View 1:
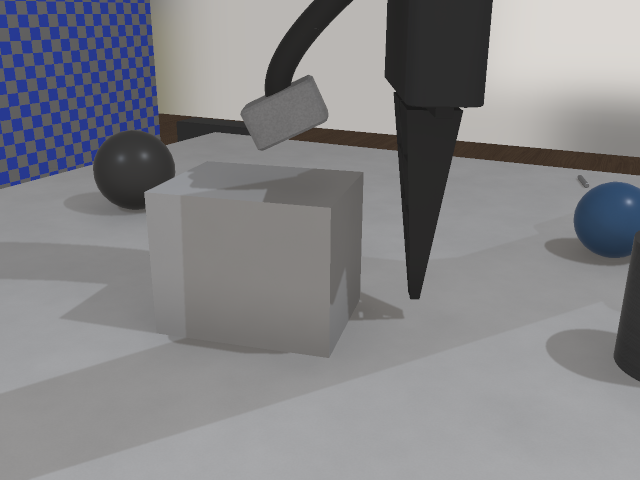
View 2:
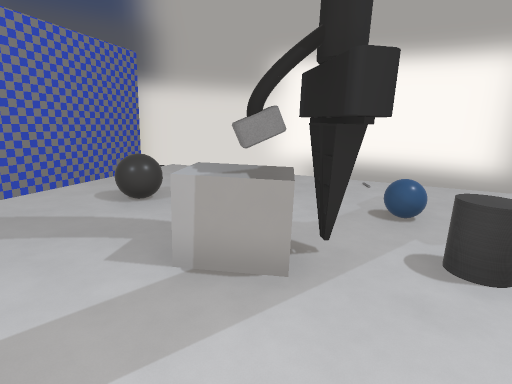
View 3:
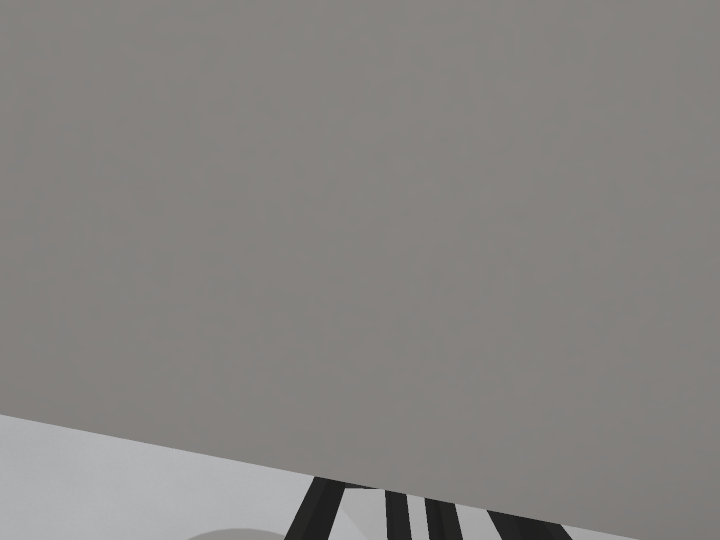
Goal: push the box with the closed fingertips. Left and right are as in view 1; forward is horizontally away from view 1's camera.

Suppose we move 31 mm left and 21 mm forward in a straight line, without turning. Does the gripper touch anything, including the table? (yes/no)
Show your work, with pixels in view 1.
Path of the gripper's tip: (413, 295) to (359, 281)
Height above the table: 14 mm to 14 mm
After 26 mm, a finger hits the box at (363, 172).
Answer: yes
